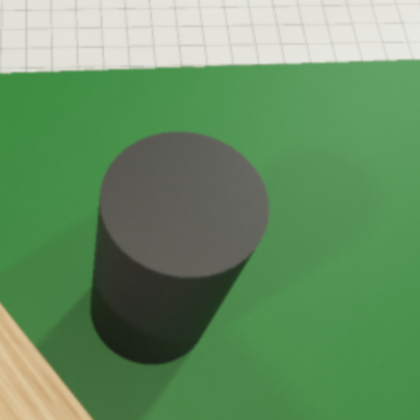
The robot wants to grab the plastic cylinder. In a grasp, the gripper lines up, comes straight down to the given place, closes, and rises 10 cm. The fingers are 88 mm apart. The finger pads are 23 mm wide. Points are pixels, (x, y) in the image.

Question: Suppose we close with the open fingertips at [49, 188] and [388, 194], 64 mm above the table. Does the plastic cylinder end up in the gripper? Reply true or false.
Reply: true
